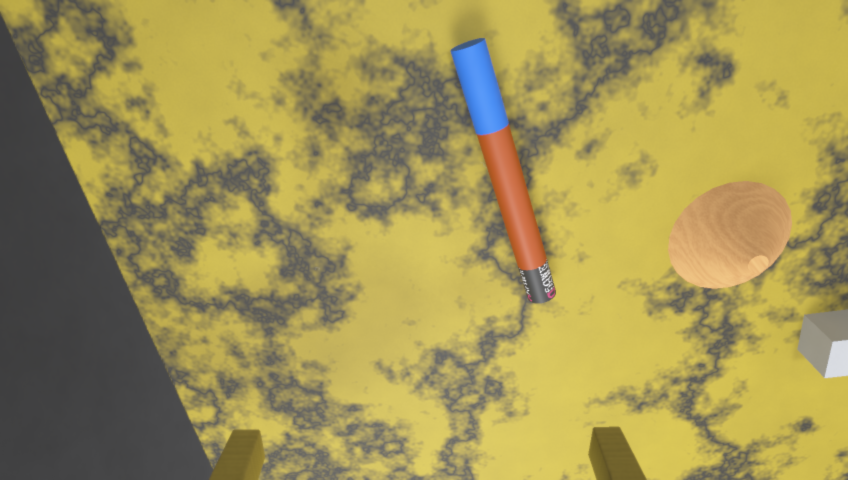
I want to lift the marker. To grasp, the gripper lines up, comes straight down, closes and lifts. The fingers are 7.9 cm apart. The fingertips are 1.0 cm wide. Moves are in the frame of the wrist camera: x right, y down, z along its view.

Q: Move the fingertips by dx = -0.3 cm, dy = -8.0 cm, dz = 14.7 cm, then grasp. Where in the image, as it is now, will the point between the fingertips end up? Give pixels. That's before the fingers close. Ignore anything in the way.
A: (419, 178)

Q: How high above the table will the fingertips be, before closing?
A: 0.5 cm

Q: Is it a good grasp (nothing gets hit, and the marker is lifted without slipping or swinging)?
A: No

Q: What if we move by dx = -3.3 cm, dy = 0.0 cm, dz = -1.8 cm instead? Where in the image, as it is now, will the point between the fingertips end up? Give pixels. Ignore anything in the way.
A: (271, 473)

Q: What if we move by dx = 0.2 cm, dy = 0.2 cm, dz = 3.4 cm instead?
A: (433, 410)

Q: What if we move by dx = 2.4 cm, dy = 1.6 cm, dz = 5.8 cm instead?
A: (496, 428)
